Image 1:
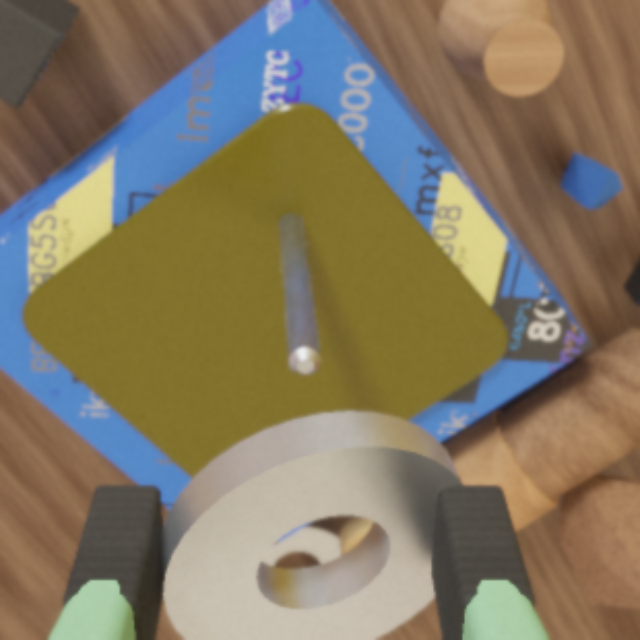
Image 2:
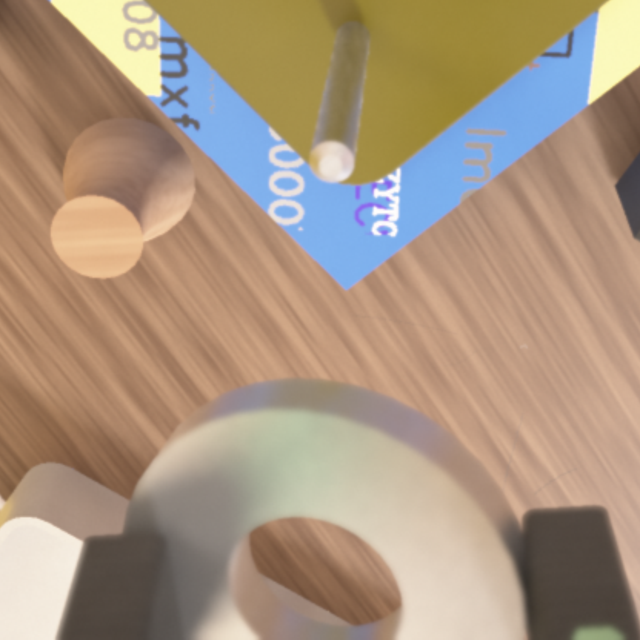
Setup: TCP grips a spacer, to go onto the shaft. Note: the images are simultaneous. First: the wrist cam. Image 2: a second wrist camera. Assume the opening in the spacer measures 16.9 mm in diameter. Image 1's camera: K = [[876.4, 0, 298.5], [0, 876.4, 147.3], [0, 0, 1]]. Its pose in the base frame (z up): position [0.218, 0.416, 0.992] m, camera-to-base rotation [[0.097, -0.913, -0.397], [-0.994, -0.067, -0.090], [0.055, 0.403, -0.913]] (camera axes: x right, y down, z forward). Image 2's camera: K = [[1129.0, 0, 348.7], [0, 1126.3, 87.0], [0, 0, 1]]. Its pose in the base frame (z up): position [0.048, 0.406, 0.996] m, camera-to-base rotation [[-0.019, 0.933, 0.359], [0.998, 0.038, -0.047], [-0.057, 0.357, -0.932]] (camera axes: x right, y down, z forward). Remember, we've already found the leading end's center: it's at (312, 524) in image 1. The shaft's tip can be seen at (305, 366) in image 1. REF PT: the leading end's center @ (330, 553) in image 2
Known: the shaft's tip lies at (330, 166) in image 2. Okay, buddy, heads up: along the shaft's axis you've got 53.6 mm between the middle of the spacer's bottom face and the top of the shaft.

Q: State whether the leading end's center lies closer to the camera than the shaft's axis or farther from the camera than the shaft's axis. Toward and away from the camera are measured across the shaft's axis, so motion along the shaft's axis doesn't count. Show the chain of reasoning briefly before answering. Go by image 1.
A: Image 1: leading end at (312, 524), shaft at (305, 366)
Image 2: leading end at (330, 553), shaft at (330, 166)
Let g be the gap along the axis, d the offset away from image 1's camera, and s the offset to the right in image 1
s ≈ -1.1 mm
In image 1 it looks 19.4 mm out along the axis: 0.62 g + 0.79 d = 19.4
In image 2 it looks 37.4 mm out along the axis: 0.43 g - 0.86 d + 0.28 s = 37.4
Solving: g = 53.2 mm, d = -17.2 mm
Answer: closer

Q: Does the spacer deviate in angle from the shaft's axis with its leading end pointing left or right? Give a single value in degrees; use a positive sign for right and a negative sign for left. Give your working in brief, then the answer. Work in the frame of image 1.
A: Leading end at (312, 524)
10 mm back along its center line: (334, 595)
If it were straight, that would be at (318, 592)
The difference has a component of 15.2 px right
At about 8.55 px/mm, that's 15.2 / 8.55 = 1.8 mm
Its back end leans asin(1.8 / 10) = 10° that way, so its leading end points left
Answer: -10

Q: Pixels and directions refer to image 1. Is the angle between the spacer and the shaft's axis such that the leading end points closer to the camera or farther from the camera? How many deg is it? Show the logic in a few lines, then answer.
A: Leading end at (312, 524)
10 mm back along its center line: (334, 595)
If it were straight, that would be at (318, 592)
The difference has a component of 6.3 px farther from the camera
At about 6.04 px/mm, that's 6.3 / 6.04 = 1.0 mm
Its back end leans asin(1.0 / 10) = 6° that way, so its leading end points closer to the camera
Answer: closer, 6°

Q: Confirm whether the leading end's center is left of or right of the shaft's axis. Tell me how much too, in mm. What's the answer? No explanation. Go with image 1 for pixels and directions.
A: left, 1.1 mm

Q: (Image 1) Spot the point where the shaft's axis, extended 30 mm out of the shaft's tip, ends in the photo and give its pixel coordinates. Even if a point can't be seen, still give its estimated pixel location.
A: (316, 484)

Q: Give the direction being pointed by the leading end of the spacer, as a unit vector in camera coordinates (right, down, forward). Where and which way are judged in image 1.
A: [-0.24, -0.47, 0.85]

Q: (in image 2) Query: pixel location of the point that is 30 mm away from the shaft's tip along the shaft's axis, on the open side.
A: (311, 279)

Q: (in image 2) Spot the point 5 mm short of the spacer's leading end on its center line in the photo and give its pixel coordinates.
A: (316, 589)

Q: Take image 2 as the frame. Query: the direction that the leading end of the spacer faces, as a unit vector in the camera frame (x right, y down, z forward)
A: [0.25, -0.28, 0.93]

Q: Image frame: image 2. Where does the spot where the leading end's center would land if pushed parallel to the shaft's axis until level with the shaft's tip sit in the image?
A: (358, 274)

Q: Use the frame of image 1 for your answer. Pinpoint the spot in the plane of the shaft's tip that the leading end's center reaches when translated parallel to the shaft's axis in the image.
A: (292, 291)
